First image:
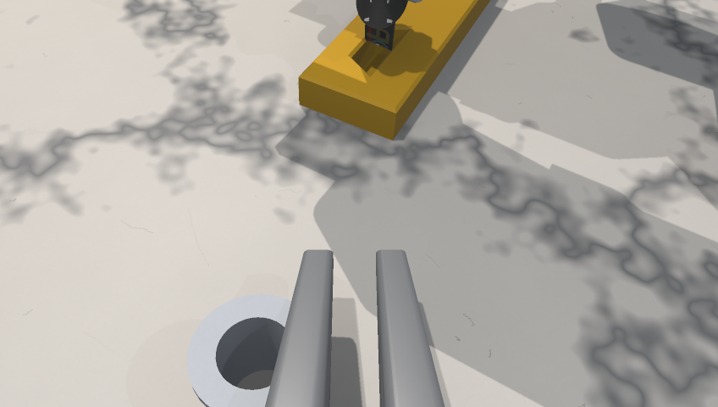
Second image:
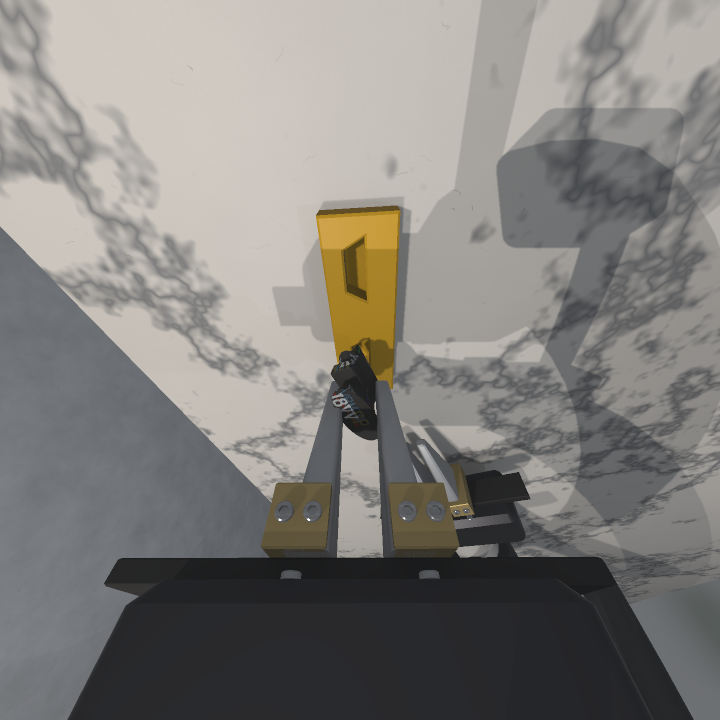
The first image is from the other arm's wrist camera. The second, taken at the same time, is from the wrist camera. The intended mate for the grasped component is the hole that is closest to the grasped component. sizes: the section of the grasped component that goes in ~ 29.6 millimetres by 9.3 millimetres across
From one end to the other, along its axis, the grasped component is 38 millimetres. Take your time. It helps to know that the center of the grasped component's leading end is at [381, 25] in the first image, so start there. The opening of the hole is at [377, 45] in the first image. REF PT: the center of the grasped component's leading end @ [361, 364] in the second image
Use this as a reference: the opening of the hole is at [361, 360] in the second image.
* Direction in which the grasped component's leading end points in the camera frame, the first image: [-0.01, 0.67, 0.75]
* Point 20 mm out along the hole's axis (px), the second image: [361, 383]
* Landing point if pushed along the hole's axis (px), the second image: [361, 357]
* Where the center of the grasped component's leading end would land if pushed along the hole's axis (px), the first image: [379, 42]
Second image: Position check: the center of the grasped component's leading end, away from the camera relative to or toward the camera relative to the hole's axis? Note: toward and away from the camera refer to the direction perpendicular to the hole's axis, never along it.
Toward
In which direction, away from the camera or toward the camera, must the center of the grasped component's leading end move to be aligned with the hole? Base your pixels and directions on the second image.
Away
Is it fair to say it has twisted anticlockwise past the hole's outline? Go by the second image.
Yes
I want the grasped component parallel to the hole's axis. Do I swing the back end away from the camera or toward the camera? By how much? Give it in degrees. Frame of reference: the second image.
0°
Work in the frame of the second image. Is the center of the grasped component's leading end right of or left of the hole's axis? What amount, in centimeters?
0.01 cm left
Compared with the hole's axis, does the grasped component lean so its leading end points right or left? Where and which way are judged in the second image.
Right
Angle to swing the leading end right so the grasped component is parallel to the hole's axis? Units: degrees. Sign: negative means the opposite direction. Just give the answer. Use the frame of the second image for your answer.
-3
